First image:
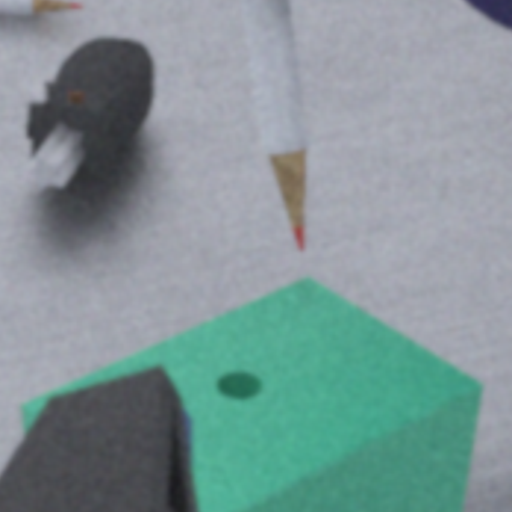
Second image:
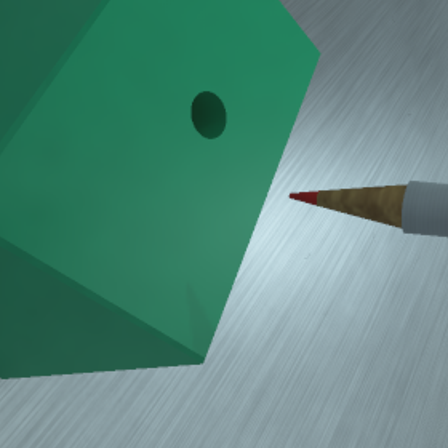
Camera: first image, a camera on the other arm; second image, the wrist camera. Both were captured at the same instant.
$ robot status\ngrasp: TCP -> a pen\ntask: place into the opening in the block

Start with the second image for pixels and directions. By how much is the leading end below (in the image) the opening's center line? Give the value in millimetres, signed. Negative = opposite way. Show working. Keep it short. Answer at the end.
Leading end at (290, 195), opening at (209, 115)
Gap along the axis ≈ 19.1 mm
Pushed straight in, it lands at (184, 210)
Its miss has a component of 90.5 px down in the image
Scale that way ≈ 6.21 px/mm
Offset = 90.5 / 6.21 = 14.6 mm
Answer: 14.6
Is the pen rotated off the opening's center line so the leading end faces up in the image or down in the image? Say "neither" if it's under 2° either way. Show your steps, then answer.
Leading end at (290, 195)
20 mm back along its center line: (423, 208)
If it were straight, that would be at (411, 178)
The difference has a component of 34.4 px down in the image
At about 6.98 px/mm, that's 34.4 / 6.98 = 4.9 mm
Its back end leans asin(4.9 / 20) = 14° that way, so its leading end points up in the image
Answer: up
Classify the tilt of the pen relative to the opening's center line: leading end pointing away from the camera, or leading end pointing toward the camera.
toward
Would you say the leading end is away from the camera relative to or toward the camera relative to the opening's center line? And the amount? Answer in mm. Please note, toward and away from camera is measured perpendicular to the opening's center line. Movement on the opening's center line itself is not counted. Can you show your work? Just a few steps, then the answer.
The second image: leading end at (290, 195), opening at (209, 115)
The first image: leading end at (301, 250), opening at (239, 385)
Let g be the gap along the axis, d the offset away from the second image's camera, and s the offset downward in the second image
s ≈ 14.6 mm
In the second image it looks 8.5 mm out along the axis: 0.76 g + 0.65 d - 0.05 s = 8.5
In the first image it looks 9.7 mm across the axis (right is positive): -0.99 d + 0.12 s = 9.7
Solving: g = 19.0 mm, d = -8.0 mm
Answer: toward, 8.0 mm
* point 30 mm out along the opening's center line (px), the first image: (245, 233)
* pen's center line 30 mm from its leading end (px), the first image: (275, 74)
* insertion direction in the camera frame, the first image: [0.03, 0.80, 0.60]
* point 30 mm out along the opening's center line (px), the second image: (367, 85)
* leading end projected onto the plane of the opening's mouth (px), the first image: (295, 342)
